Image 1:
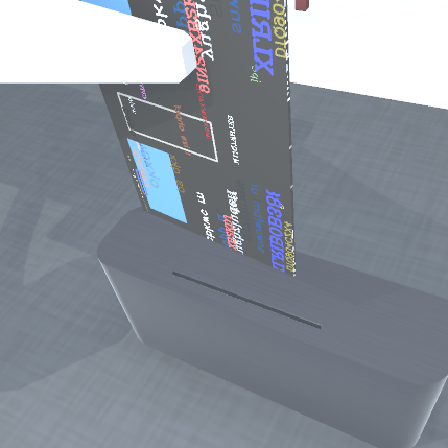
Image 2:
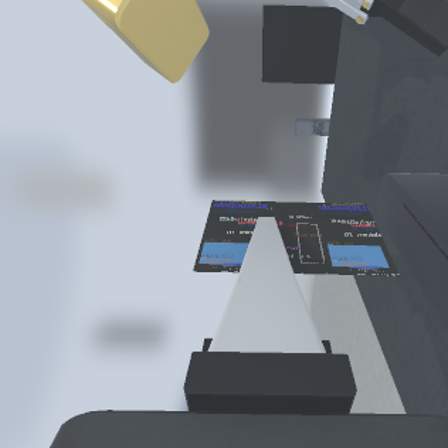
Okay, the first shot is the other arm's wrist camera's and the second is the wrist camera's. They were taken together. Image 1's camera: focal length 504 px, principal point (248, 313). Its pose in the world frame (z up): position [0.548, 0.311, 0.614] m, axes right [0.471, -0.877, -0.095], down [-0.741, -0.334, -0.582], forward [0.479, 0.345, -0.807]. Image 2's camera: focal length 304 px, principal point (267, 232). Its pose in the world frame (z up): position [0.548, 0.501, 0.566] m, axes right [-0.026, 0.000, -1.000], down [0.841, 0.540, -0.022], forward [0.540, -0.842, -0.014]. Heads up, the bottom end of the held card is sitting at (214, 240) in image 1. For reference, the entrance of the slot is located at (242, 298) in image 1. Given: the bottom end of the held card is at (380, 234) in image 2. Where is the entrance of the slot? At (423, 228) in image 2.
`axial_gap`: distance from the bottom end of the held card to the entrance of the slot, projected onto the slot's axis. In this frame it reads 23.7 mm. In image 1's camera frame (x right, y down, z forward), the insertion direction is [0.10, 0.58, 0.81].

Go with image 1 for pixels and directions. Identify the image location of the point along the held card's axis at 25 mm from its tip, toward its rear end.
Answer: (199, 170)
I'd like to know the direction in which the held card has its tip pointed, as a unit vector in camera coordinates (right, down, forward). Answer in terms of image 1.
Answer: [0.10, 0.58, 0.81]
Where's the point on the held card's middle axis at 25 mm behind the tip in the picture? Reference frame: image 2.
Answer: (329, 233)
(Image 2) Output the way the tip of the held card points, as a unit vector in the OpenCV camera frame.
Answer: [1.00, 0.02, 0.01]
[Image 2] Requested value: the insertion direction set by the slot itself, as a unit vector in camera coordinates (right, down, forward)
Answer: [1.00, 0.02, 0.01]
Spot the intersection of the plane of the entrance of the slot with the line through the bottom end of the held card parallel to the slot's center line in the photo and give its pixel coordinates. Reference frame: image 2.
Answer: (428, 235)
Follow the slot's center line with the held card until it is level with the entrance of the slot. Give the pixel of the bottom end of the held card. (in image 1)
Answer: (225, 291)
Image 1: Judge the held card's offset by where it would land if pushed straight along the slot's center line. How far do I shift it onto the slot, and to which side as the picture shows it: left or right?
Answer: 5.0 mm to the right
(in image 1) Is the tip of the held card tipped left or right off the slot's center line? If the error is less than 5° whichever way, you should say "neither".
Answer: neither
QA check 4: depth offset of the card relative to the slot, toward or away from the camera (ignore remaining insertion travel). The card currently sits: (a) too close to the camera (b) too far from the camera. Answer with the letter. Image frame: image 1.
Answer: b
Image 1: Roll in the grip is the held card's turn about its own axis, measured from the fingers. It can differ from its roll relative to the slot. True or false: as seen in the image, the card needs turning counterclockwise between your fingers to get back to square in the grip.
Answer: True
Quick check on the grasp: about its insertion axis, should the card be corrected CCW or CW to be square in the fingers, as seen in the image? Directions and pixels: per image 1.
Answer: CCW
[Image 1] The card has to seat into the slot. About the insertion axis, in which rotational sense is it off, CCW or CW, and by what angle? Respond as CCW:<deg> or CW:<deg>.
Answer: CW:6
